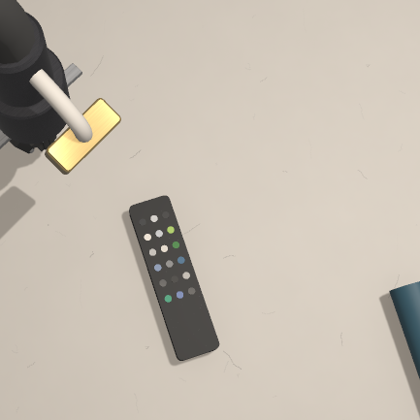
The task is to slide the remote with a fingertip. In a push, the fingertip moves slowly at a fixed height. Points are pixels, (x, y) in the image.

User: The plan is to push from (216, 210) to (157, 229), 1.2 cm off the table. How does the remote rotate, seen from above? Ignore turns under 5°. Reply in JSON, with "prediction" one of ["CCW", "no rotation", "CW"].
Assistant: {"prediction": "CCW"}
